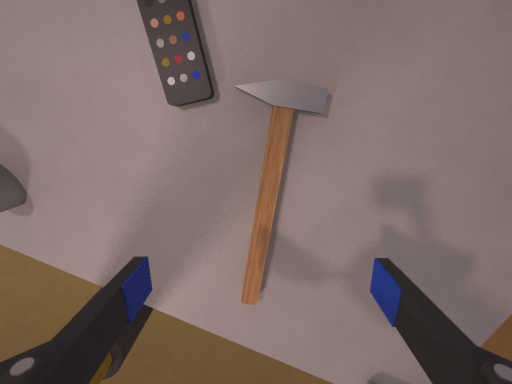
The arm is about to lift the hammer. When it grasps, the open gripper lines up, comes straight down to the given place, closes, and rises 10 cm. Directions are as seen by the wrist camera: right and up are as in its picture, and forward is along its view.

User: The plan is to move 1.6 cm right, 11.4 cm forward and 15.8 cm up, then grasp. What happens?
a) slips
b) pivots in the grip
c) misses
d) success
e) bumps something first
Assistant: c

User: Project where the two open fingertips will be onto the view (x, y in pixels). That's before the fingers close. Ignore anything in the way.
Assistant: (218, 65) and (333, 64)

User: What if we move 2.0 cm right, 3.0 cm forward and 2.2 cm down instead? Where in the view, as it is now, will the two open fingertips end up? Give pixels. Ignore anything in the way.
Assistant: (204, 293) and (382, 295)

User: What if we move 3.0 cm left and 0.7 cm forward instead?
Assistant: (96, 269) and (305, 270)

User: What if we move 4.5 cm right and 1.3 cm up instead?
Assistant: (243, 245) and (466, 246)

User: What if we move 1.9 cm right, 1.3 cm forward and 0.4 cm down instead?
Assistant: (195, 272) and (396, 274)
